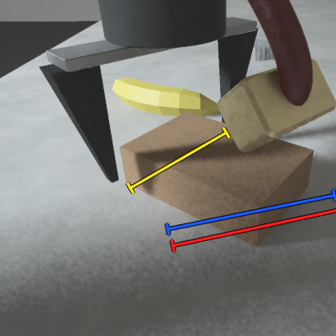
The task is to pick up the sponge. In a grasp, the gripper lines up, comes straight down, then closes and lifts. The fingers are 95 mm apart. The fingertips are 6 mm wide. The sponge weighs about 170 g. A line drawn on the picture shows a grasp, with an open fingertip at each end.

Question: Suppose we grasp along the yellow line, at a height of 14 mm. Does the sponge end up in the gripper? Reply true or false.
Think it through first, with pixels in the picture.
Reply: Open fingertips: (130, 188) and (226, 132)
Way in: clear.
The fingers overlap it by 15 mm from their tips.
Width at the pads: 68 mm
Once gripped, the pads press on it about 5° from head-on.
Weight: about 170 g
Center of mass: (215, 167), 27 mm horizontally from the middle of where it's gripped
The pads can hold that.
Answer: true
